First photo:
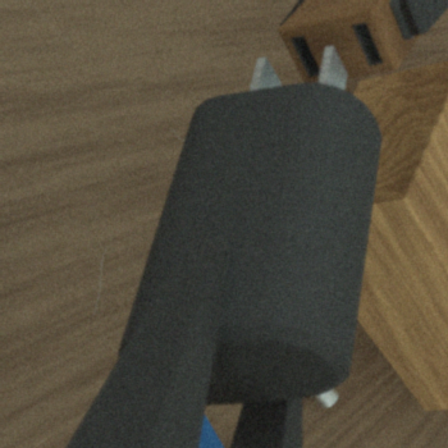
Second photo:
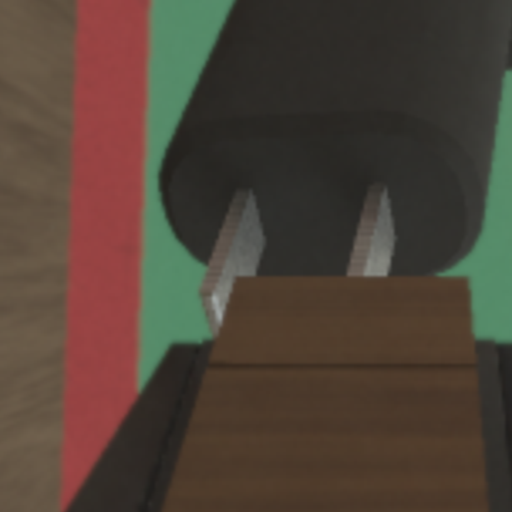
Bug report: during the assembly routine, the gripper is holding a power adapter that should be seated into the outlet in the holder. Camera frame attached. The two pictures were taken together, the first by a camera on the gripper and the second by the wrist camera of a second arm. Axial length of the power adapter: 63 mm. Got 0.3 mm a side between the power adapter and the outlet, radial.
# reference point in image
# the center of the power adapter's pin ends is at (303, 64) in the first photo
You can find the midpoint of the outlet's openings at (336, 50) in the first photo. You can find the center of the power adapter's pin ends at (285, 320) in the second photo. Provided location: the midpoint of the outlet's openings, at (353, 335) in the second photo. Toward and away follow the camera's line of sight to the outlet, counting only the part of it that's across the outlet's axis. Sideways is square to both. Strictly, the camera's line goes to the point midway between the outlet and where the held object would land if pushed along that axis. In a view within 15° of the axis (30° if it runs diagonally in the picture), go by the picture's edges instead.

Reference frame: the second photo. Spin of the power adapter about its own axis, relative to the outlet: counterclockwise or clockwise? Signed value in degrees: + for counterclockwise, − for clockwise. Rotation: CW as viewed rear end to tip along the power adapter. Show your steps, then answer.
Across its tip, its midline runs from (205, 322) to (366, 318)
Matched to the outlet, that would run from (204, 314) to (367, 325)
So it's rolled about 7° clockwise
Answer: -7
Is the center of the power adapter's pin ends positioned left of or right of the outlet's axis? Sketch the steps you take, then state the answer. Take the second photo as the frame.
Tip at (285, 320), outlet at (353, 335)
Gap along the axis ≈ 2.5 mm
Pushed straight in, it lands at (282, 332)
Its miss has a component of 70.9 px left
Scale that way ≈ 11.94 px/mm
Offset = 70.9 / 11.94 = 5.9 mm
Answer: Left
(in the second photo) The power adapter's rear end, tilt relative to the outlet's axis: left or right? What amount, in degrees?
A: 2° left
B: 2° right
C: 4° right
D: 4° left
C
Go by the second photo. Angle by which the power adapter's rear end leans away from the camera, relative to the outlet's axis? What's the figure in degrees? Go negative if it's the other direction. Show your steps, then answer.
Tip at (285, 320)
50 mm back along its center line: (370, 28)
If it were straight, that would be at (322, 142)
The difference has a component of 125.9 px towards the camera
At about 8.41 px/mm, that's 125.9 / 8.41 = 15.0 mm
Its rear end leans asin(15.0 / 50) = 17° that way, so its tip points away from the camera
Answer: -17
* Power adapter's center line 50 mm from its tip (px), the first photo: (251, 298)
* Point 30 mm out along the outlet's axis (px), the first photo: (263, 140)
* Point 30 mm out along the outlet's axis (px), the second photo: (366, 211)
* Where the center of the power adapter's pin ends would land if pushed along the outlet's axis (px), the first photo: (309, 58)
